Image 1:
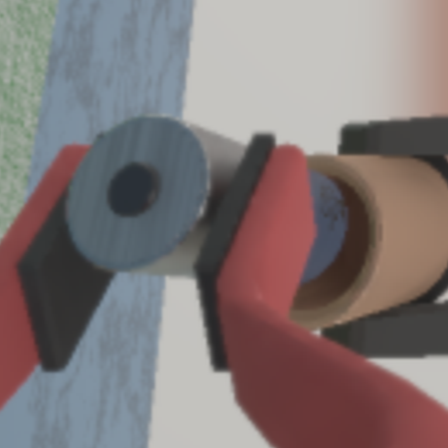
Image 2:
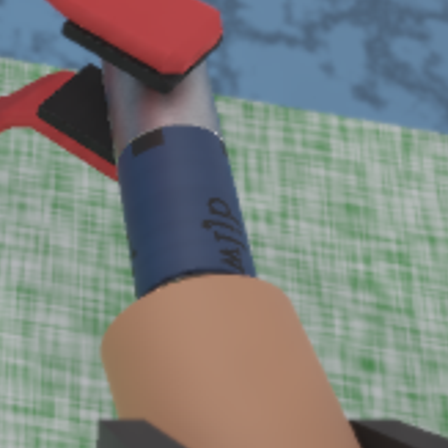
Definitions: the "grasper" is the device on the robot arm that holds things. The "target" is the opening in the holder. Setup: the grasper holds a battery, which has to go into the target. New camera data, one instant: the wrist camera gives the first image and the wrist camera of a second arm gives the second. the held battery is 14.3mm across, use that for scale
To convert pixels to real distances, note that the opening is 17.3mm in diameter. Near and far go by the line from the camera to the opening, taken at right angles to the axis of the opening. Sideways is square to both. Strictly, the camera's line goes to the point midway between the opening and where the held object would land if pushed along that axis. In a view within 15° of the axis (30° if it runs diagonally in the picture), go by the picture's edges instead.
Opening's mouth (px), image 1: (307,240)
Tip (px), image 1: (295,227)
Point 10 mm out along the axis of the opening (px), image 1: (276,245)
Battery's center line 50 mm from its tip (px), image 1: (136,190)
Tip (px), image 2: (198,305)
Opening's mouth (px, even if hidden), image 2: (194,334)
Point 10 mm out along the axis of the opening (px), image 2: (171,274)
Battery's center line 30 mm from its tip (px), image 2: (165,133)
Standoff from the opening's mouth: 4.7 mm
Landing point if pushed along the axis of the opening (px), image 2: (210,334)
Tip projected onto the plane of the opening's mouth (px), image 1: (309,225)
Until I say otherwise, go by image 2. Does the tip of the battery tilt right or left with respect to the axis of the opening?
Left
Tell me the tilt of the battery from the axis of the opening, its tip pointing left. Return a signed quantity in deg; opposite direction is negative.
+8
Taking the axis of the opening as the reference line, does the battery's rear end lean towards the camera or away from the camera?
Towards
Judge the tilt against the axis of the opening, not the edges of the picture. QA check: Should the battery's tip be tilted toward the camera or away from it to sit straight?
The tip should be tilted 2° toward the camera.
